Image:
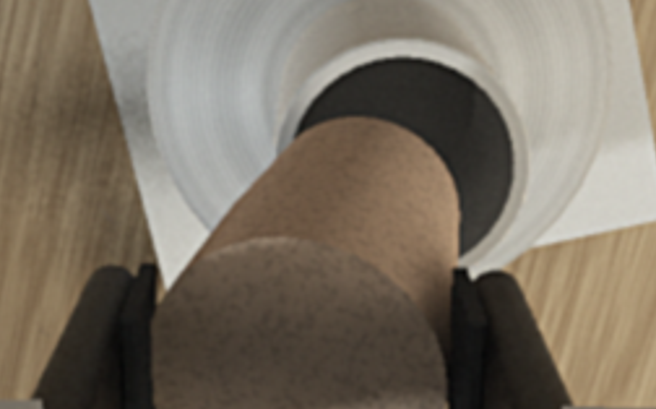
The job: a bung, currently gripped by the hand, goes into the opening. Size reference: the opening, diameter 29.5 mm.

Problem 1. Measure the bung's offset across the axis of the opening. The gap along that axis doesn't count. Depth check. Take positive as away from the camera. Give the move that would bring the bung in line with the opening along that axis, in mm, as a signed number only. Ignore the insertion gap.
-4
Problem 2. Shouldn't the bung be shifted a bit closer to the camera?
Yes
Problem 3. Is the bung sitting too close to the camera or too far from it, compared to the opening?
Too far
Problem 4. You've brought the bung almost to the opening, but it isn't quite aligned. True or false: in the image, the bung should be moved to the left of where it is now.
False
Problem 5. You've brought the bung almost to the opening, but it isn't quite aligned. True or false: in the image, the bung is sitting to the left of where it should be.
True
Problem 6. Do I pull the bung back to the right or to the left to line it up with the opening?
right
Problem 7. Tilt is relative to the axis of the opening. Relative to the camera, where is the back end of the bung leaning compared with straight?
Away from the camera
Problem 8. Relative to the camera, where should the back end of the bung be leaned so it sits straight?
Toward the camera
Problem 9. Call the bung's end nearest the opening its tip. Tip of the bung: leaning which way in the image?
Right
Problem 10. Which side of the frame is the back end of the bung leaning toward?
Left
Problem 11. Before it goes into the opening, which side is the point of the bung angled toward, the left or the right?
It's angled toward the right.
